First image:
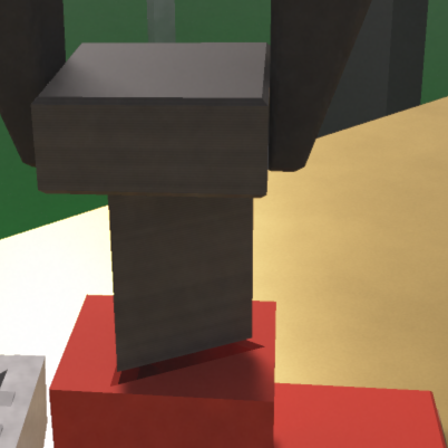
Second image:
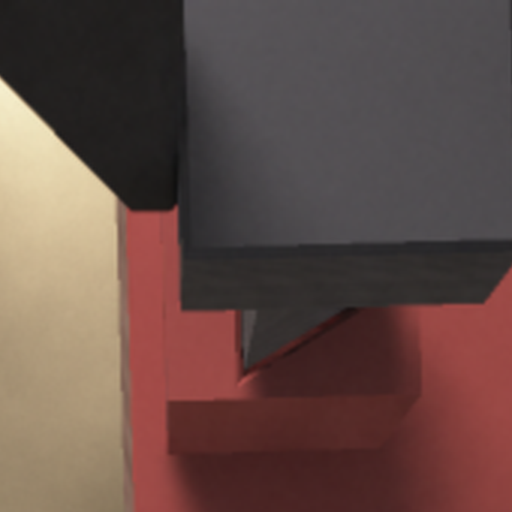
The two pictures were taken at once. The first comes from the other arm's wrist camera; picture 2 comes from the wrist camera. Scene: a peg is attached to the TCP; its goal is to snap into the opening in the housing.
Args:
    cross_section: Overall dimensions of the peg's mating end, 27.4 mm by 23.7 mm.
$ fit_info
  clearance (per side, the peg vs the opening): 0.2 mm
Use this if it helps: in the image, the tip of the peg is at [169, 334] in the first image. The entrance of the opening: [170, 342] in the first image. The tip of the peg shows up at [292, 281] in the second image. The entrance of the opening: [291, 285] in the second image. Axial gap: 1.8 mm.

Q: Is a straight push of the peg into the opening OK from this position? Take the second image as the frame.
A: Yes. It's lined up and straight, so guide it straight in.
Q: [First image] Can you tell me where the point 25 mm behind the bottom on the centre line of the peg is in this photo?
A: [165, 214]
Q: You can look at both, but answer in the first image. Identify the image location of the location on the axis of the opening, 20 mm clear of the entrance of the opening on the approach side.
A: [167, 248]
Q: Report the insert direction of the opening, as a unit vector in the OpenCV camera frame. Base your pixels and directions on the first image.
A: [0.04, 0.93, 0.37]
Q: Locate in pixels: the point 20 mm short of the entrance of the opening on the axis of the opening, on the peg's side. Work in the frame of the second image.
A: [308, 227]
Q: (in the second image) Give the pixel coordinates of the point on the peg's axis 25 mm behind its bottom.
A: [314, 204]
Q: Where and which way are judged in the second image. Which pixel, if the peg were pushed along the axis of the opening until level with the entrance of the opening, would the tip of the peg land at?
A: [290, 285]
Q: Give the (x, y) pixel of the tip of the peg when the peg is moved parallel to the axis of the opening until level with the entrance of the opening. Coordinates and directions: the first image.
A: [169, 342]
